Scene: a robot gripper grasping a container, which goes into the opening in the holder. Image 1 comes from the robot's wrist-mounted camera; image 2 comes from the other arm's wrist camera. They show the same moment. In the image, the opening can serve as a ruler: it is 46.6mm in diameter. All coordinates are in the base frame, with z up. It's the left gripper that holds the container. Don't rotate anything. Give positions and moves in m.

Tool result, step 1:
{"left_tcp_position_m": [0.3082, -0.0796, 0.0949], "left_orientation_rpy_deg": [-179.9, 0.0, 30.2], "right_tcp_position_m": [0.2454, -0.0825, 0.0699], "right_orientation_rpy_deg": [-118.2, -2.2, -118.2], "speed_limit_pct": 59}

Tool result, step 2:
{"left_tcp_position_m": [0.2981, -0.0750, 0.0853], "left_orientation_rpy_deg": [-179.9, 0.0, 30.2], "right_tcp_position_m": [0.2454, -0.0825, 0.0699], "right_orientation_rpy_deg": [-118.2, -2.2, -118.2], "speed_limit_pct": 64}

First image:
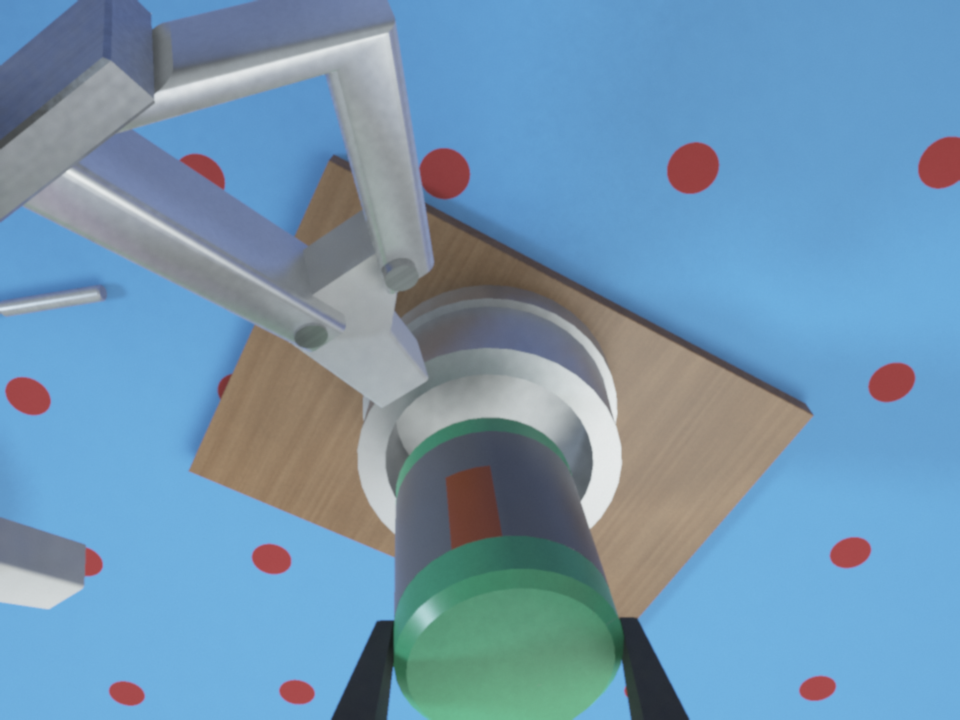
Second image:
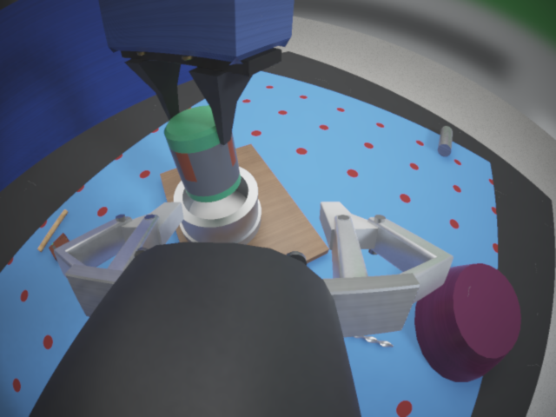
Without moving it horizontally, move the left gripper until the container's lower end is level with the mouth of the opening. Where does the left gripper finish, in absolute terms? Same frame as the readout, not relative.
[0.2981, -0.0750, 0.0761]
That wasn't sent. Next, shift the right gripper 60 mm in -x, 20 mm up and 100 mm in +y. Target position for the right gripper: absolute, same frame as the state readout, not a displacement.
[0.1854, 0.0175, 0.0899]
